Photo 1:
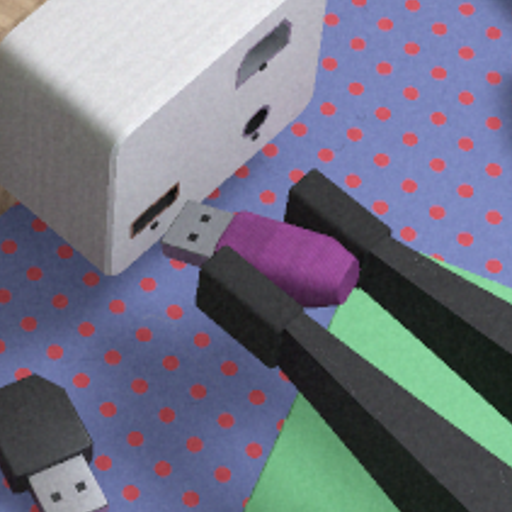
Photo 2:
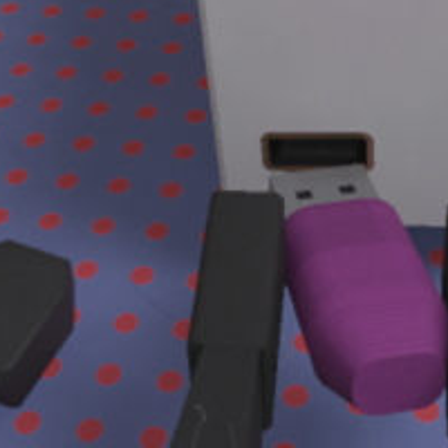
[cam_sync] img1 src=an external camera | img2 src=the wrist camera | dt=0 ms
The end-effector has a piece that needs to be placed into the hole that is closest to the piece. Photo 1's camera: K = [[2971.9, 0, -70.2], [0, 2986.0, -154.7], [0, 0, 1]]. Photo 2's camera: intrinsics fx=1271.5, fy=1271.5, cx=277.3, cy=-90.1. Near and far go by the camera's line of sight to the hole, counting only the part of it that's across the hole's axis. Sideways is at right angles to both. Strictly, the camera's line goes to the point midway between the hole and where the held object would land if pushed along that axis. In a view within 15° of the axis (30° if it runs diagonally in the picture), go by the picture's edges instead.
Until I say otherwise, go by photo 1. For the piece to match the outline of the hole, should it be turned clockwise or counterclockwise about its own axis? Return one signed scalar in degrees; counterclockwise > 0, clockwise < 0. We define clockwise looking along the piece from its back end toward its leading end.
3
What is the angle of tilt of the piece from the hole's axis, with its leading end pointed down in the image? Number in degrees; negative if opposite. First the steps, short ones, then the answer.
Leading end at [175, 227]
30 mm back along its center line: [311, 270]
If it were straight, that would be at [288, 322]
The difference has a component of 54.7 px up in the image
At about 5.19 px/mm, that's 54.7 / 5.19 = 10.5 mm
Its back end leans asin(10.5 / 30) = 20° that way, so its leading end points down in the image
Answer: 20
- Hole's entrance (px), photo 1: [154, 210]
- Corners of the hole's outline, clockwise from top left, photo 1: [133, 222], [177, 184], [175, 198], [132, 236]
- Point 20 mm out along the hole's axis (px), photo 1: [229, 272]
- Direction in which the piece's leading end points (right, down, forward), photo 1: [-0.84, -0.21, 0.50]
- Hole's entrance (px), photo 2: [317, 152]
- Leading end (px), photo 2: [316, 184]
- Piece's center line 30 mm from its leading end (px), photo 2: [378, 334]
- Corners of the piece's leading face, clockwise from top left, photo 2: [267, 174], [362, 162], [363, 194], [269, 206]
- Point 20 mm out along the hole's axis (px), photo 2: [308, 276]
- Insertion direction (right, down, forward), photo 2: [0.08, -0.55, 0.83]
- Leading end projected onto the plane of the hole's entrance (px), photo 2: [318, 153]
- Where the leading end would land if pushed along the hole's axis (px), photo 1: [155, 210]
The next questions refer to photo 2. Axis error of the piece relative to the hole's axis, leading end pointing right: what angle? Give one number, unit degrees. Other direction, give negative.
-14
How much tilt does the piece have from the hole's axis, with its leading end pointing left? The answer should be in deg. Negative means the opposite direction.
14
